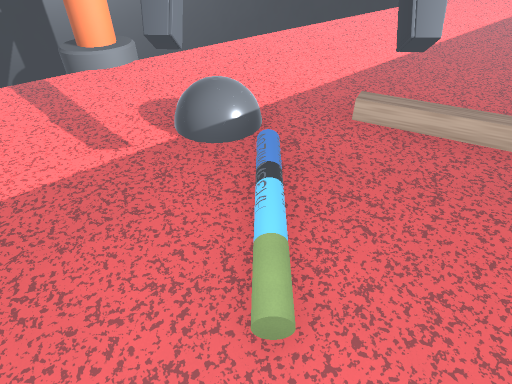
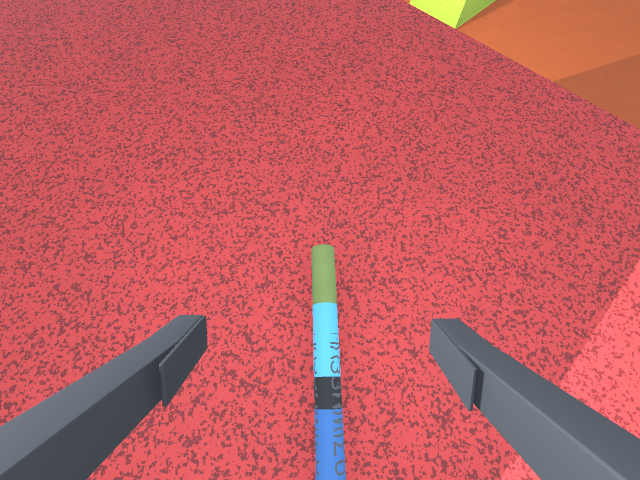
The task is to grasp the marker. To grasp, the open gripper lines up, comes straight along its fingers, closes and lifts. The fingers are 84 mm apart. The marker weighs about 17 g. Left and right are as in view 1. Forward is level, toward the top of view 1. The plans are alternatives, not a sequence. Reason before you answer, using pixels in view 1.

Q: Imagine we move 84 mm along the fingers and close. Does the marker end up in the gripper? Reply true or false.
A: Open fingertips: [173, 260] and [390, 270]
Their height above the table: 19 mm
Way in: clear.
The fingers overlap it by 1 mm from their tips.
They meet a corner or a slope.
That's too steep for friction to hold.
Answer: false

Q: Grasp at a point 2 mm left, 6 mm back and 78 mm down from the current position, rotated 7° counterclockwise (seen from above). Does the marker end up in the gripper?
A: Open fingertips: [193, 214] and [357, 206]
Their height above the table: 10 mm
Way in: clear.
The fingers overlap it by 12 mm from their tips.
Width at the pads: 16 mm
Once gripped, the pads press on it about 5° from head-on.
Weight: about 17 g
Center of mass: [269, 203]
The pads can hold that.
Answer: Yes.

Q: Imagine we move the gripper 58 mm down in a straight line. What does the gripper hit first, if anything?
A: Path of the gripper's tip: [288, 43] to [281, 172]
Height above the table: 88 mm to 29 mm
Nothing is in the way.
Answer: Nothing

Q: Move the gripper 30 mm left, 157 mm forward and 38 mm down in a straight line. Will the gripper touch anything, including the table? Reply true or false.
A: Path of the gripper's tip: [288, 43] to [234, 46]
Height above the table: 88 mm to 49 mm
Nothing is in the way.
Answer: false

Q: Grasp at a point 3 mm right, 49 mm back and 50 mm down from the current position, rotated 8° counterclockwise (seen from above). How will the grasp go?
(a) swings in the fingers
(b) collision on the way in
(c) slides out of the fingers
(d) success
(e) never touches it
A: Open fingertips: [178, 238] and [416, 224]
Their height above the table: 38 mm
Way in: clear.
Between the pads: nothing. They close 22 mm short of it.
Answer: e

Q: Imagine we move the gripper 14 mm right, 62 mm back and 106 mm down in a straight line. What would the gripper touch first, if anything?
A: Path of the gripper's tip: [288, 43] to [318, 347]
Height above the table: 88 mm to -19 mm
After 98 mm, a finger hits the table at [193, 280].
Answer: The table

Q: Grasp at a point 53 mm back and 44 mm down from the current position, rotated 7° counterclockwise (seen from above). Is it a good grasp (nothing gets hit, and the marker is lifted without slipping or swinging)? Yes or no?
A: Open fingertips: [164, 236] and [418, 222]
Their height above the table: 43 mm
Way in: clear.
Between the pads: nothing. They close 29 mm short of it.
Answer: No

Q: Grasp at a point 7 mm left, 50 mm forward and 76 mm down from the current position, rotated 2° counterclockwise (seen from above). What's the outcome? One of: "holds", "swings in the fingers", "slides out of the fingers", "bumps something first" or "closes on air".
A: Open fingertips: [198, 150] and [329, 151]
Their height above the table: 12 mm
Way in: clear.
The fingers overlap it by 10 mm from their tips.
Width at the pads: 15 mm
Once gripped, the pads press on it about 5° from head-on.
Weight: about 17 g
Center of mass: [269, 203]
The pads can hold that.
Answer: holds
